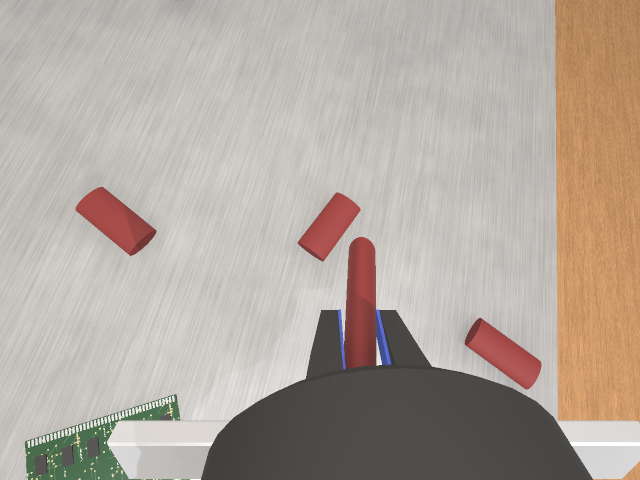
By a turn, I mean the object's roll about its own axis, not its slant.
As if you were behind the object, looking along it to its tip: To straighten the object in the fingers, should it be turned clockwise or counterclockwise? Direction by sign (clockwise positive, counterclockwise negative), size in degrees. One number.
+7.5
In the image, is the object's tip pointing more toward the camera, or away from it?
Away
